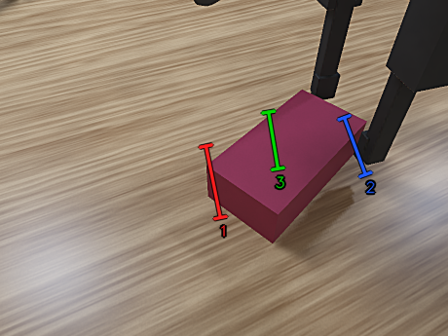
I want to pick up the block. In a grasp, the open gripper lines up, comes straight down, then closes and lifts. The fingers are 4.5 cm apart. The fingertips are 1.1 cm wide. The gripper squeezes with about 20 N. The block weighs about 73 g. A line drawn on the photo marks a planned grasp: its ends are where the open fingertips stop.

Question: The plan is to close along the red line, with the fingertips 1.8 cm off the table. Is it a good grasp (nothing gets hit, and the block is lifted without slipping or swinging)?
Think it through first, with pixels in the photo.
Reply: Open fingertips: (205, 146) and (220, 217)
Way in: clear.
The fingers overlap it by 0.6 cm from their tips.
They meet a corner or a slope.
That's too steep for friction to hold.
Answer: No
